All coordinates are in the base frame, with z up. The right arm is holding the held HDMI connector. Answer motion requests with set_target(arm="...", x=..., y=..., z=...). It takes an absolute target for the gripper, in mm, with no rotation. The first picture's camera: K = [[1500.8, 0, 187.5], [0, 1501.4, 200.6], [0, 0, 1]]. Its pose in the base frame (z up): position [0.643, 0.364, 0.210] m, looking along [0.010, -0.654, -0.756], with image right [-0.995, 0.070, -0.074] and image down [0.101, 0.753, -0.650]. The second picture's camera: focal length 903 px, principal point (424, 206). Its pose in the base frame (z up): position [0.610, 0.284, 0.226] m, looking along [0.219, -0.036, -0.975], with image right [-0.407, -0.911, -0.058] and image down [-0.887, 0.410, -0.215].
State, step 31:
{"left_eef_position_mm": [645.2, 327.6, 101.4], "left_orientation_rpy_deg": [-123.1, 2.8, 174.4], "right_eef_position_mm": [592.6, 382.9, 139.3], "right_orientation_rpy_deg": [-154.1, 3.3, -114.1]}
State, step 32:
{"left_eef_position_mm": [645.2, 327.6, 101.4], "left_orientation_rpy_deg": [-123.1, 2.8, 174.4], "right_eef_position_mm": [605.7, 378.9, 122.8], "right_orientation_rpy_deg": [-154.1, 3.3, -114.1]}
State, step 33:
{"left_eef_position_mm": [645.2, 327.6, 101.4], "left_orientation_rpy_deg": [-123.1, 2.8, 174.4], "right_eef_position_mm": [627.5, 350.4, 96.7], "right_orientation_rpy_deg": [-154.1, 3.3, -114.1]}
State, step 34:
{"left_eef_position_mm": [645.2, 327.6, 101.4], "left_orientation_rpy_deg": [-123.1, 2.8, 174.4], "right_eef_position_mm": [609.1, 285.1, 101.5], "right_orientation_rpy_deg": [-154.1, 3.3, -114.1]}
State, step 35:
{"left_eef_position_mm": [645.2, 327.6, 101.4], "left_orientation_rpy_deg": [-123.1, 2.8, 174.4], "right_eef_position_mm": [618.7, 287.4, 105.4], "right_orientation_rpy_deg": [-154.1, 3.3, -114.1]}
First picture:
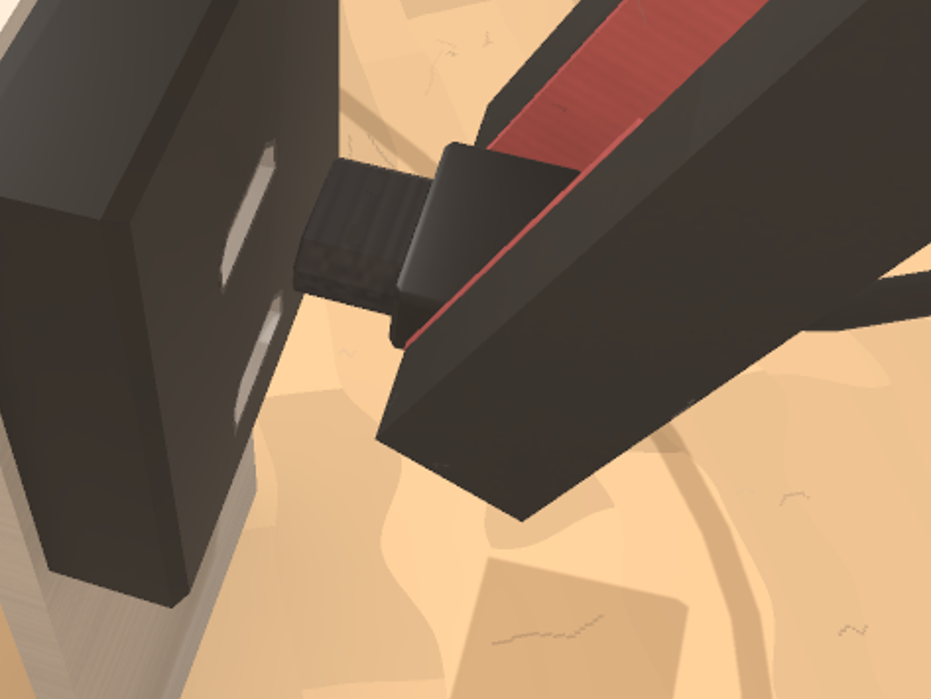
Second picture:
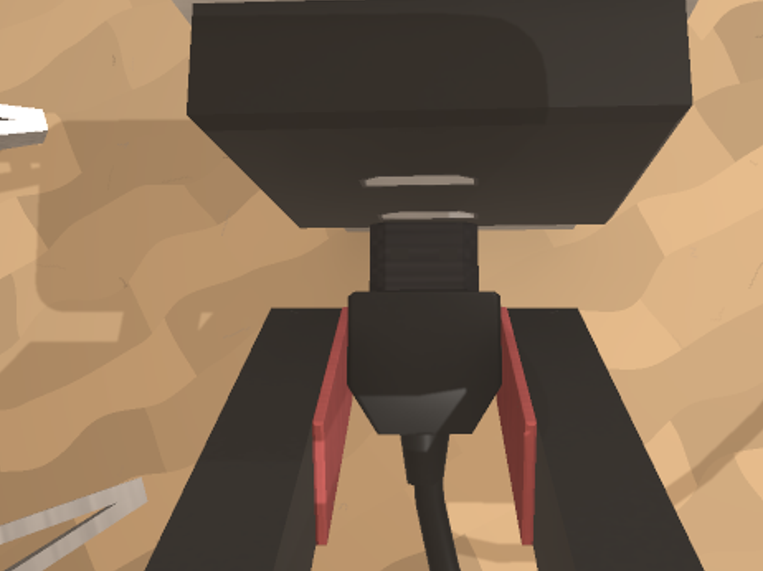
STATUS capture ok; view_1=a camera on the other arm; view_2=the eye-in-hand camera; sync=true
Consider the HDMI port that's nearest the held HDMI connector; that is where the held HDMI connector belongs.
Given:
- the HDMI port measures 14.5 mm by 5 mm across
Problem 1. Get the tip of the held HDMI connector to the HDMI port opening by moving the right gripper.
set_target(arm="right", x=624.5, y=285.6, z=105.0)
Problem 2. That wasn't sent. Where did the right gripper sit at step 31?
[592.6, 382.9, 139.3]
